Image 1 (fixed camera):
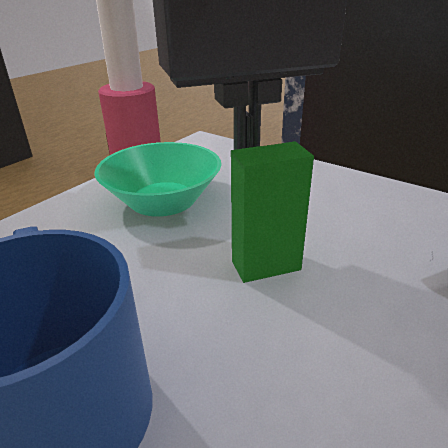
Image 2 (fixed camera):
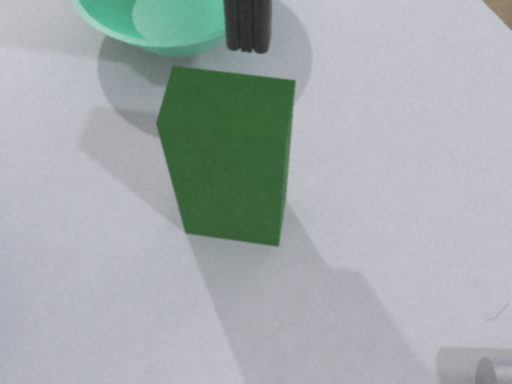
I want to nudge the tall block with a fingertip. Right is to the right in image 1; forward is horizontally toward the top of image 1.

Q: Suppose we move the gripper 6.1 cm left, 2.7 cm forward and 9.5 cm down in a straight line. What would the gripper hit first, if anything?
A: The bowl
